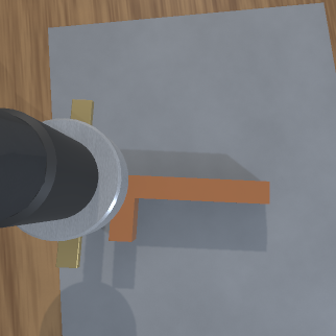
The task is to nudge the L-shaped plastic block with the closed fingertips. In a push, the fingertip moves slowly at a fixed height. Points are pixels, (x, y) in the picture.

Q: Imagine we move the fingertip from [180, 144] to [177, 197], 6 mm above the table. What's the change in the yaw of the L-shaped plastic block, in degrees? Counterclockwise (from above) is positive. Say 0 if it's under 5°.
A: 0
